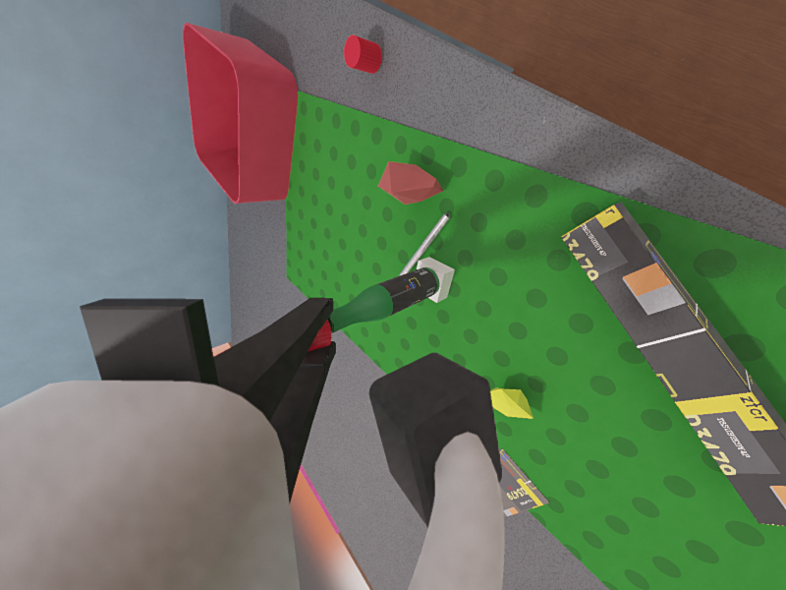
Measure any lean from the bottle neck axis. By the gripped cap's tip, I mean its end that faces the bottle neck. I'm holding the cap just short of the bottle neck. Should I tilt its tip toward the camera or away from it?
Away from the camera.

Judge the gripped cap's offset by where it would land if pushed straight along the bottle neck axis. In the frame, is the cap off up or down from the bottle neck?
down

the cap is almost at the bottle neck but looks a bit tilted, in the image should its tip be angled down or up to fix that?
its tip should be angled up.

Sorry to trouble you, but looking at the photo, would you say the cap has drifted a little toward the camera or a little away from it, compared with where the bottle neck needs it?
toward

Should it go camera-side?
No.
